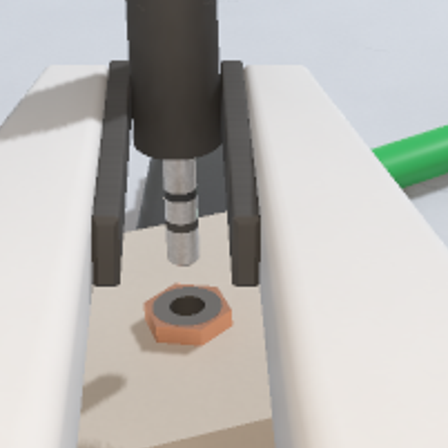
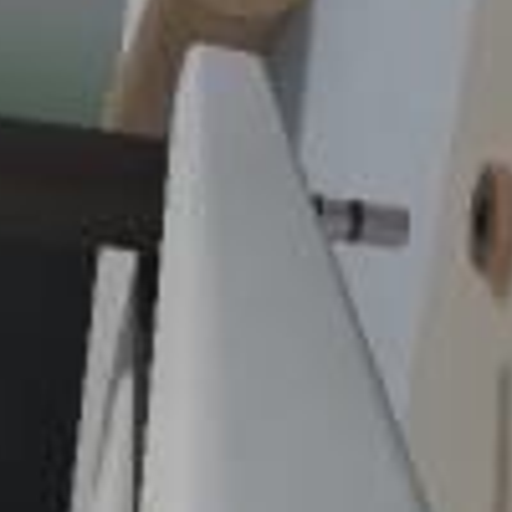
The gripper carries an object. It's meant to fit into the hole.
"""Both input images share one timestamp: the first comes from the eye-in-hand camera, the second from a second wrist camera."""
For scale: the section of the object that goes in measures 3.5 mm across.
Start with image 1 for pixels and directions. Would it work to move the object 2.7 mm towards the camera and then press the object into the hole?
No. That move goes the wrong way. Shift the object 2.7 mm away from the camera. Then slide it straight in.

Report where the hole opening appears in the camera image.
[187, 306]

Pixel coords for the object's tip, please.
[183, 260]

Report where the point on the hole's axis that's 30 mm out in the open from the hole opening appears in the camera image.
[170, 49]

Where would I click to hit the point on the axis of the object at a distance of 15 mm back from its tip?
[177, 131]

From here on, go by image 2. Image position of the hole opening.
[482, 219]

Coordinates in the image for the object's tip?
[406, 228]

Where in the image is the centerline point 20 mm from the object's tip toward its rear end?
[173, 197]

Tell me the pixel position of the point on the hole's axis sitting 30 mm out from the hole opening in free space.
[137, 175]

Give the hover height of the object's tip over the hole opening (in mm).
7.0

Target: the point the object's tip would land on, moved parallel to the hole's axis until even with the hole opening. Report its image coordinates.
[488, 239]

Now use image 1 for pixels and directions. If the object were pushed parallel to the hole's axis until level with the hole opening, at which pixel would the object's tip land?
[187, 319]

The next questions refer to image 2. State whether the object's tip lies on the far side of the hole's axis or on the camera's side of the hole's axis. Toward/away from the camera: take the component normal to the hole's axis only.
Camera's side

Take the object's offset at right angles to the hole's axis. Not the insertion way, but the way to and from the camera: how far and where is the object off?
2.2 mm too close to the camera
